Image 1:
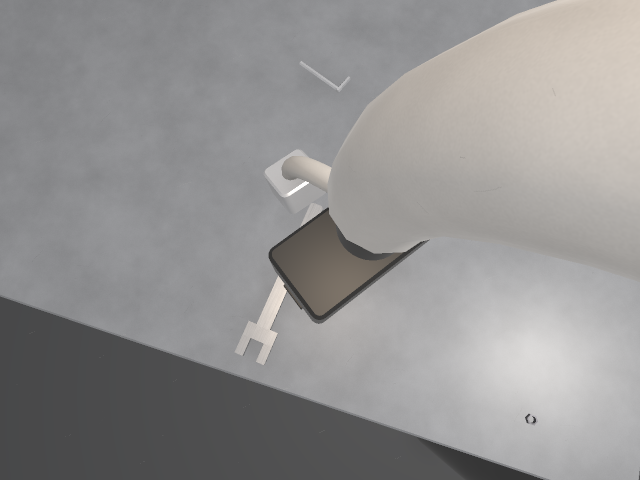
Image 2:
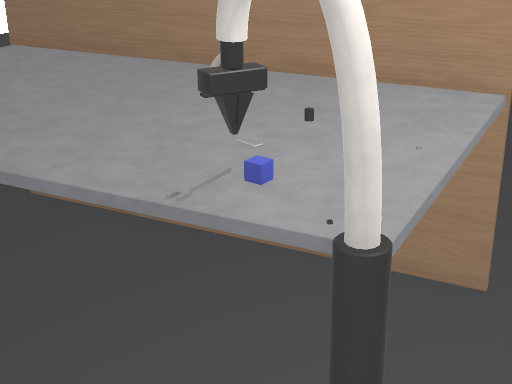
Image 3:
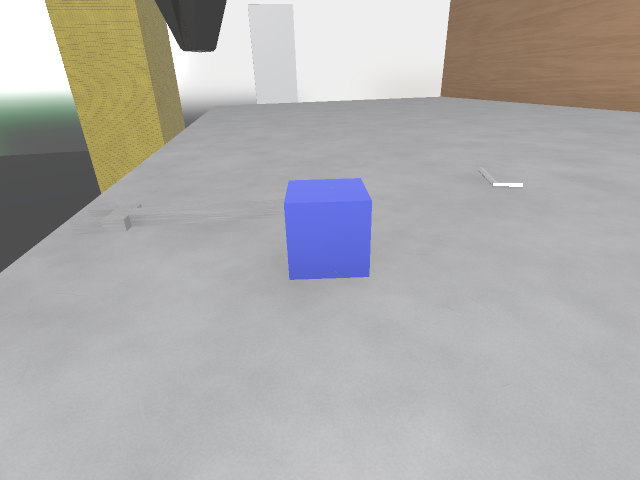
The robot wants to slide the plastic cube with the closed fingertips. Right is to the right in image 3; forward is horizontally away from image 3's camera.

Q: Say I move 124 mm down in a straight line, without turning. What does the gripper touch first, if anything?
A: The table
